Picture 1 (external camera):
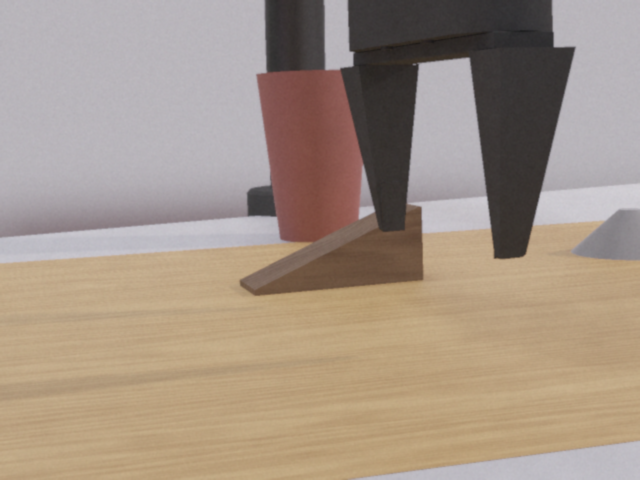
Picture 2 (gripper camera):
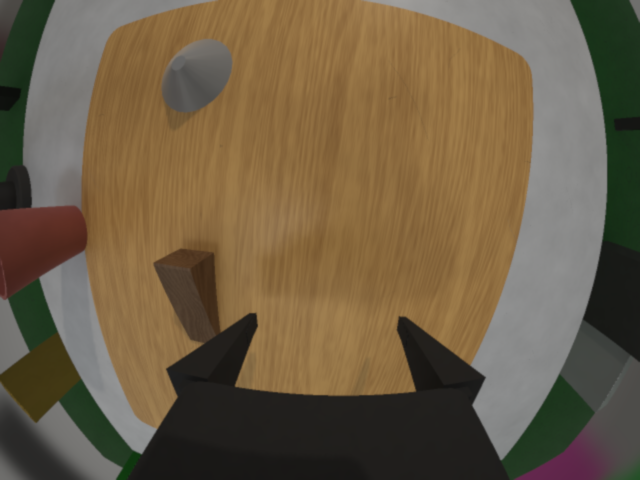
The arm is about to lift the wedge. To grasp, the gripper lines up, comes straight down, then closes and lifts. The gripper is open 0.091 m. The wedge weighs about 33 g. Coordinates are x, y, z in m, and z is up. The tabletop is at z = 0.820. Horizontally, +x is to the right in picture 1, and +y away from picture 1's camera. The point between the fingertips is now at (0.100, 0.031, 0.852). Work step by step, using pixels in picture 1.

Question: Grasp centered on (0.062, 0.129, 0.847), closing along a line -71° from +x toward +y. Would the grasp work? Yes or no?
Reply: Open fingertips: (316, 218) and (379, 237)
Their height above the table: 0.027 m
Way in: clear.
Between the pads: nothing. They close 0.001 m short of it.
Answer: No
